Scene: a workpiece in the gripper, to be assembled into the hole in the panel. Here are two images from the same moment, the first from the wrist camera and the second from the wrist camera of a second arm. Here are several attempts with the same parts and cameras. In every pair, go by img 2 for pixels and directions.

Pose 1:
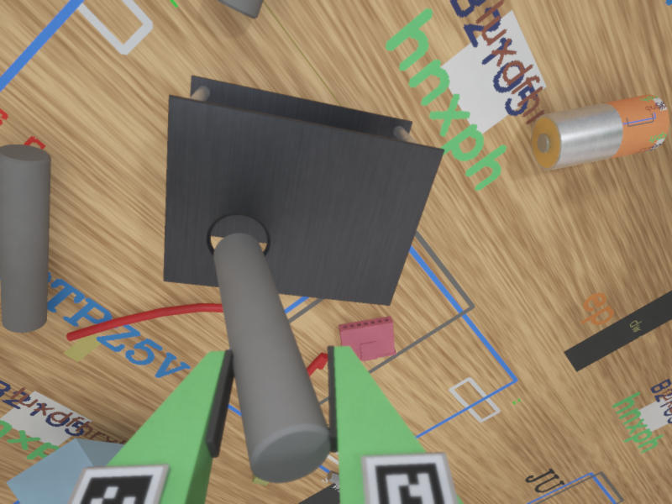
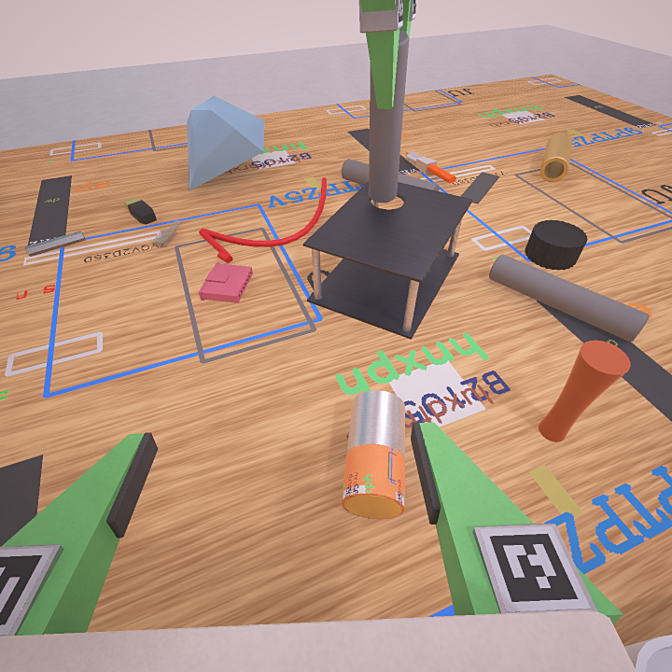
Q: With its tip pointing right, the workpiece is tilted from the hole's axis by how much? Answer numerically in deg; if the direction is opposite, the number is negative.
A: 2

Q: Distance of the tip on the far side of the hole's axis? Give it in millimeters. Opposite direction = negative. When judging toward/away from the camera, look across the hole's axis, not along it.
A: 1.2

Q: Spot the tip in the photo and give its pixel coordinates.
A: (382, 194)

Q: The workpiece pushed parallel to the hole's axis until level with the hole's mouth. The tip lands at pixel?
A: (382, 198)

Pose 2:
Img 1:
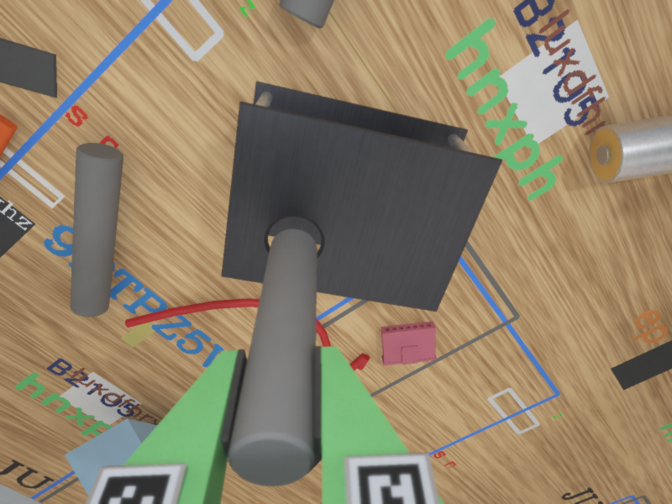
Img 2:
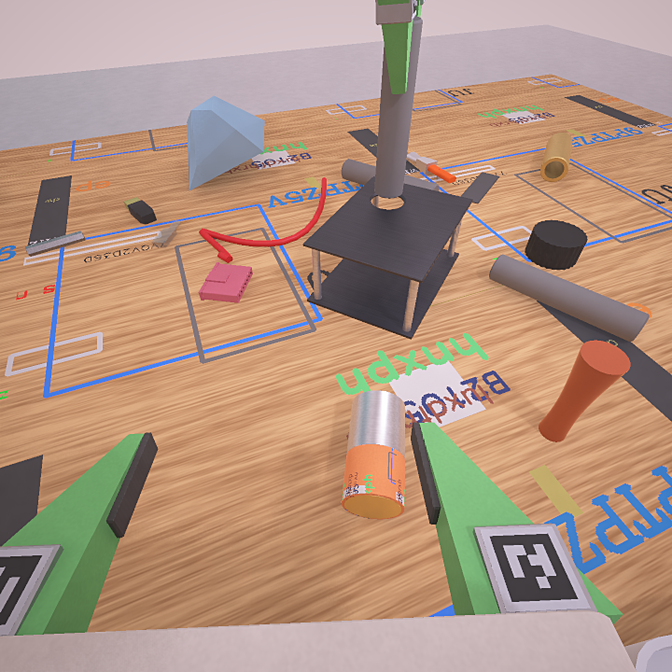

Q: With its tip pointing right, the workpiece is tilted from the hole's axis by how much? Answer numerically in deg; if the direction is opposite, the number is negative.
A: 0

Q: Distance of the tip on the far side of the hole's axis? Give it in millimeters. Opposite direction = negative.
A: 0.0

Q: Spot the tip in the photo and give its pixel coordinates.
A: (388, 192)

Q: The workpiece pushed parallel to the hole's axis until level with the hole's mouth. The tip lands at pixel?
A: (387, 200)

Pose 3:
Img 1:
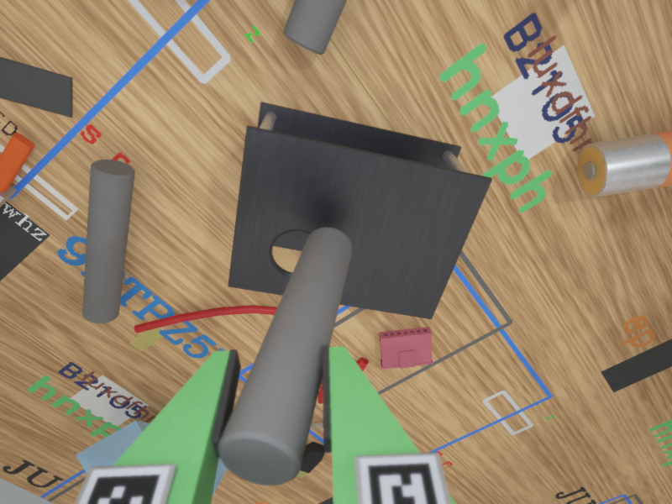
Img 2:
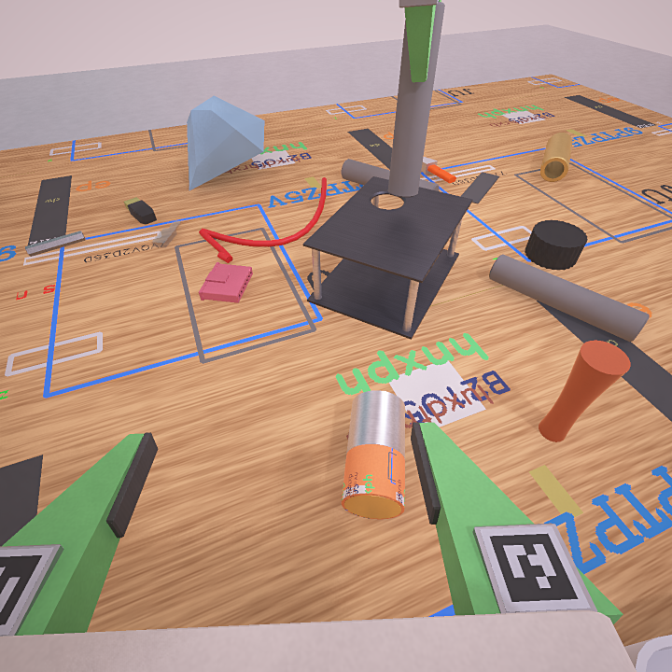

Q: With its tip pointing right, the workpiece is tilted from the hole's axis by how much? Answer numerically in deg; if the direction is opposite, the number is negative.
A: 0

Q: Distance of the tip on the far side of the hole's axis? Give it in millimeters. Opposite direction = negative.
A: -15.2

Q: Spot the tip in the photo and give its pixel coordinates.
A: (402, 193)

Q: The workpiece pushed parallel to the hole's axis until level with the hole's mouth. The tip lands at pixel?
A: (400, 212)

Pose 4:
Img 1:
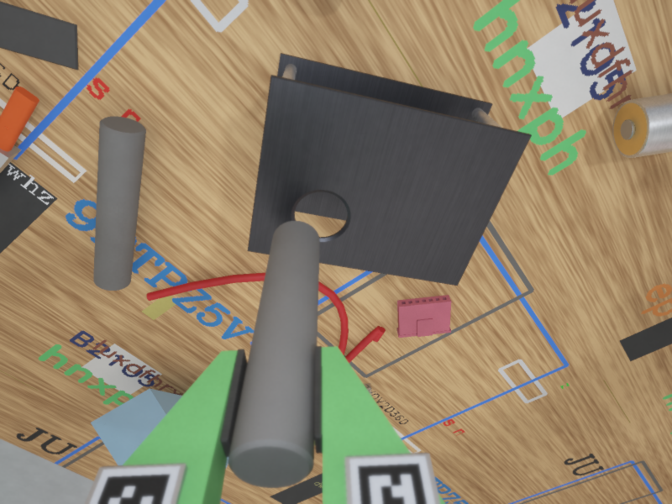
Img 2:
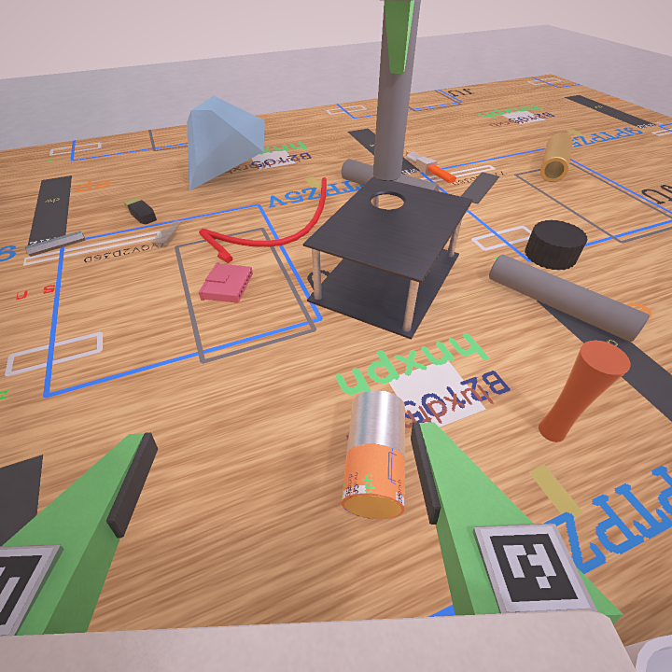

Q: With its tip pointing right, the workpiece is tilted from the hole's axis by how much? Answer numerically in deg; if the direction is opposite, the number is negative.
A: 0

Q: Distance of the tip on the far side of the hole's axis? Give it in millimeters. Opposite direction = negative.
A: 10.4

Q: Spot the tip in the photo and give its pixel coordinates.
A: (386, 175)

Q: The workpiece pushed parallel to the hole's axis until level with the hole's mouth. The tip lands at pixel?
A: (385, 192)

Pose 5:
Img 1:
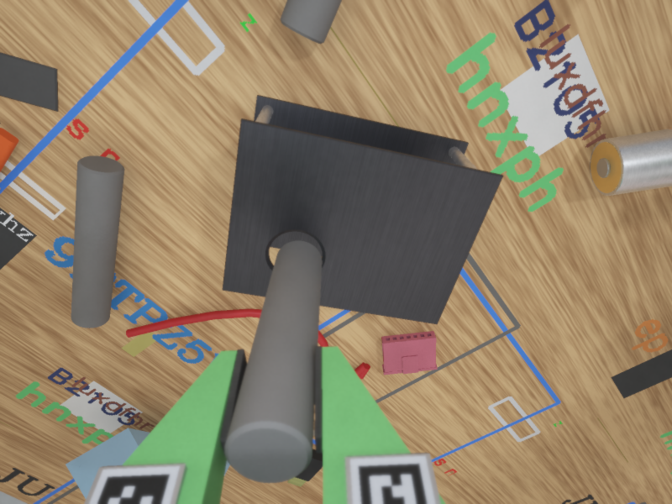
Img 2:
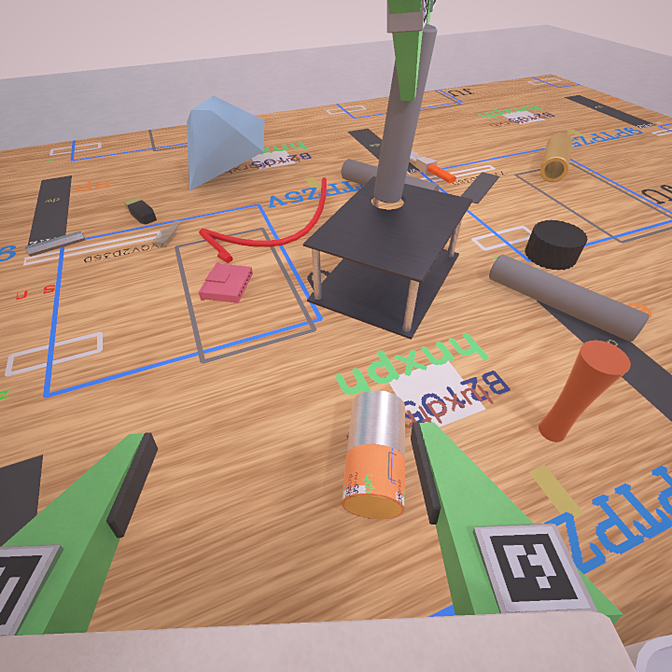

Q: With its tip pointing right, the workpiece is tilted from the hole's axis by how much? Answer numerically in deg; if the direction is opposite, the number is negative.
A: -5

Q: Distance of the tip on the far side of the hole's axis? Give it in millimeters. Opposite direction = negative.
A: -1.6

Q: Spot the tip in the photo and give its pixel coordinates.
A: (387, 196)

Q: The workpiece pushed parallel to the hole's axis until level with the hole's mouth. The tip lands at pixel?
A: (386, 201)

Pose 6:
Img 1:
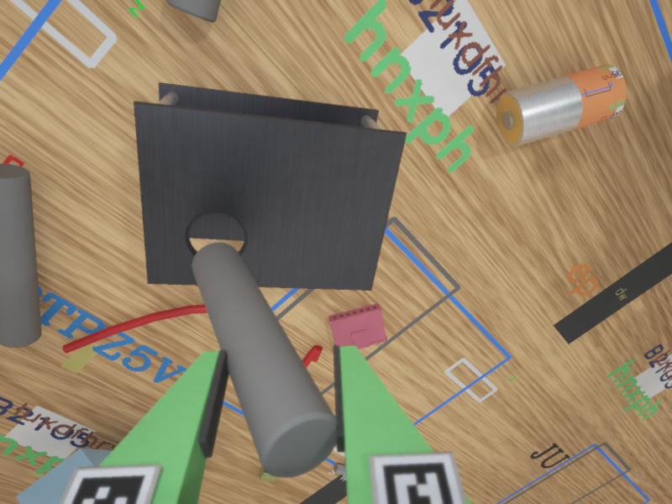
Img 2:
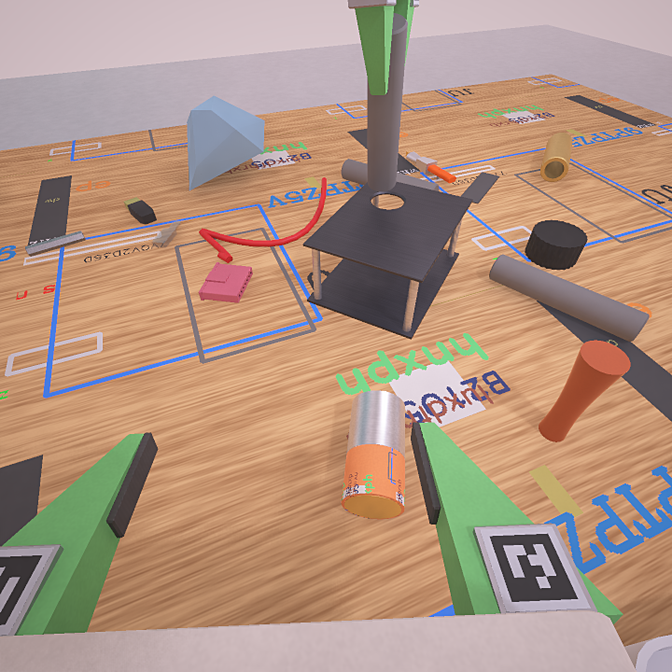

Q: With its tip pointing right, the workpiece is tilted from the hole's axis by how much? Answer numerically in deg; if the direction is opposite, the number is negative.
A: 2

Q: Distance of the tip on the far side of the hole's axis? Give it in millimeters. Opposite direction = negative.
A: 1.2

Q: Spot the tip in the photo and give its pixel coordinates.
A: (381, 182)

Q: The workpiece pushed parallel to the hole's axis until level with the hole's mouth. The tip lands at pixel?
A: (380, 198)
